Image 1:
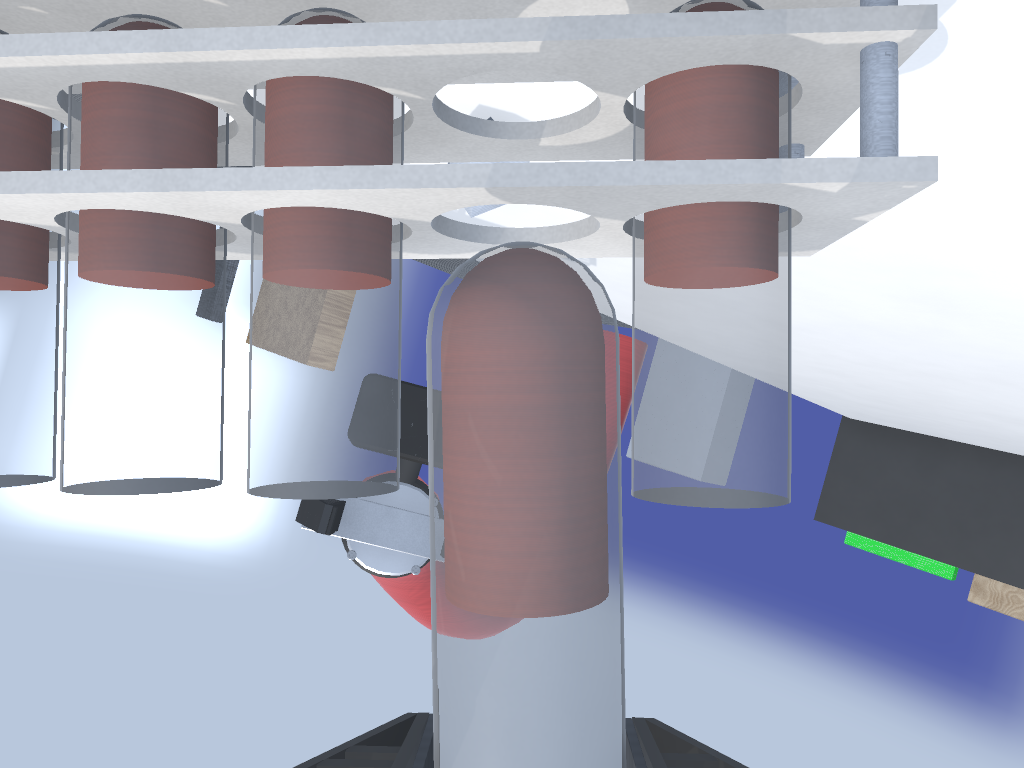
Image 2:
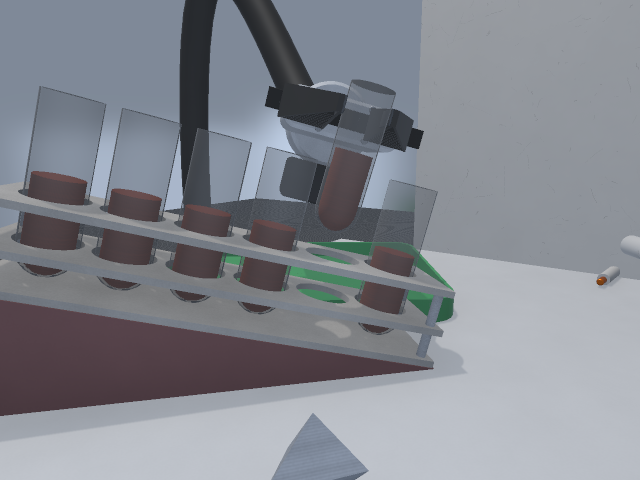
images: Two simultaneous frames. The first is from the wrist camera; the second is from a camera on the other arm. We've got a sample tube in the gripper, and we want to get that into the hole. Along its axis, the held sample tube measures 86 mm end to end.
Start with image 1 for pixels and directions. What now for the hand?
Shift the sample tube 0.0280 m farther from the camera. Then slide it straight in.
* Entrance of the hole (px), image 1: (515, 227)
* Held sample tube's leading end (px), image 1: (520, 245)
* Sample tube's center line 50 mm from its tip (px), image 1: (527, 606)
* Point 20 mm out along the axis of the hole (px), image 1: (514, 339)
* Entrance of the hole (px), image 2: (332, 255)
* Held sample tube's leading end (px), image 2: (331, 230)
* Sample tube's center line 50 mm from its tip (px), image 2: (355, 148)
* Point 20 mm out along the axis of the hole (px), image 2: (342, 219)
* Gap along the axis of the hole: 0.0093 m
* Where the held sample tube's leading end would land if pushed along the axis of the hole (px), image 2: (327, 245)
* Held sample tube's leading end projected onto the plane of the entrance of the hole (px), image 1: (521, 178)
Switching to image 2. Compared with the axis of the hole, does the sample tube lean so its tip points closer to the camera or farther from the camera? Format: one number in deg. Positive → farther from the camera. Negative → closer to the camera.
1
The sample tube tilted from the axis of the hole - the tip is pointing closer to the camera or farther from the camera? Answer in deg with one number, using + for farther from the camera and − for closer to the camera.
1
